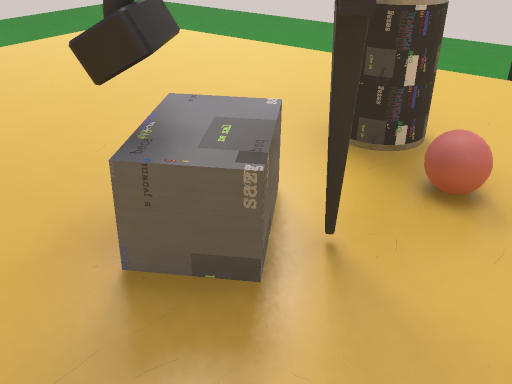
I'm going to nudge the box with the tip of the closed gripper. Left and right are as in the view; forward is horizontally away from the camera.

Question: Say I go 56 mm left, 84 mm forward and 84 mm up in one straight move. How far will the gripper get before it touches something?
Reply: About 58 mm
